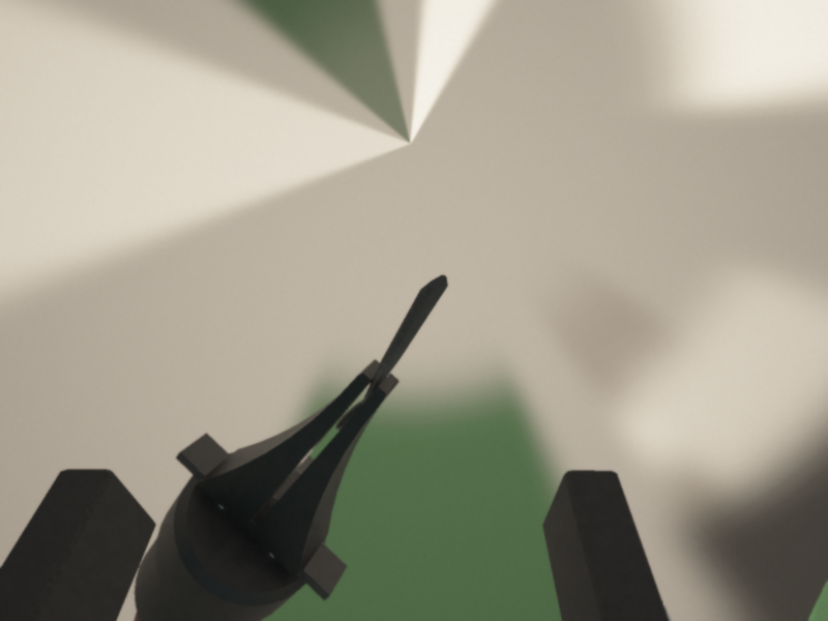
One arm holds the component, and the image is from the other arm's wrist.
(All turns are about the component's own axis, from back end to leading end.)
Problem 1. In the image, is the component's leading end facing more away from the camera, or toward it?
Toward
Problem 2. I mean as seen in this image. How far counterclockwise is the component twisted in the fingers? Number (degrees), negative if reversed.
-14
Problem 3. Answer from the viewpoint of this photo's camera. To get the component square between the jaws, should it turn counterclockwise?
Yes
